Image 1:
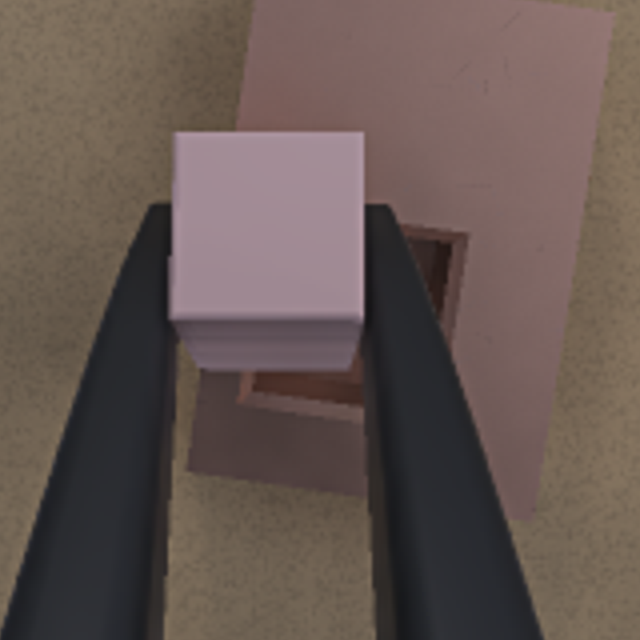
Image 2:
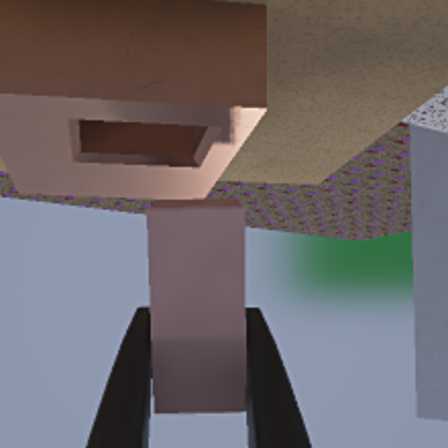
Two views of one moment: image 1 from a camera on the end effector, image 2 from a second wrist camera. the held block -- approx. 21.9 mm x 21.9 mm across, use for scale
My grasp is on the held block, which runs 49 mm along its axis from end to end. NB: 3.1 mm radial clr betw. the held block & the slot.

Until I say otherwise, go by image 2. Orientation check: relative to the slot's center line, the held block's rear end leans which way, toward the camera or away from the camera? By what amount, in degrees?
away, 18°
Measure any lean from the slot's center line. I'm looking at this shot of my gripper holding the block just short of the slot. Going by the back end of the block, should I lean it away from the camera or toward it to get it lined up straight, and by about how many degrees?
Toward the camera, 18°
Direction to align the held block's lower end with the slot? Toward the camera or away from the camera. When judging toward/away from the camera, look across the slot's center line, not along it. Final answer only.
toward
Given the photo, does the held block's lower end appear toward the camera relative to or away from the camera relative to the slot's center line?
away
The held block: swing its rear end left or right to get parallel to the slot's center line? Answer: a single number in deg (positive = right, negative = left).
-2
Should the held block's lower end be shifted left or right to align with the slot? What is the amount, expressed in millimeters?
left, 13 mm
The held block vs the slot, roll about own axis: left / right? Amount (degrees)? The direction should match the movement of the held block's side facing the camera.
left, 8°
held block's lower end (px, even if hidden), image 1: (274, 295)
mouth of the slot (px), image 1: (353, 319)
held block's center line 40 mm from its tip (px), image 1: (269, 240)
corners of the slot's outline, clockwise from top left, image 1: (278, 218), (455, 244), (427, 419), (251, 393)
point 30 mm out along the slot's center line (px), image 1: (368, 354)
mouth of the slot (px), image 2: (141, 146)
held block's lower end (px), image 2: (195, 202)
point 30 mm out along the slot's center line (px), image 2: (139, 275)
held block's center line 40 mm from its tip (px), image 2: (198, 363)
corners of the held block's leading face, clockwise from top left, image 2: (154, 199), (236, 198), (242, 205), (149, 207)
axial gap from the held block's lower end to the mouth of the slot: 12 mm
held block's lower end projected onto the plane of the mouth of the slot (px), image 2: (195, 153)
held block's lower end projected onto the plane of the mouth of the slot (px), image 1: (273, 285)
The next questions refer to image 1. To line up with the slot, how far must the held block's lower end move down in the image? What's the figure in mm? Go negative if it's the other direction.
5
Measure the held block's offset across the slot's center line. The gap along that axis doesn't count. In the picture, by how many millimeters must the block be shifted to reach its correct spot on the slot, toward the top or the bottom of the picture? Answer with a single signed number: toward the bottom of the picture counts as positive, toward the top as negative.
+5 mm
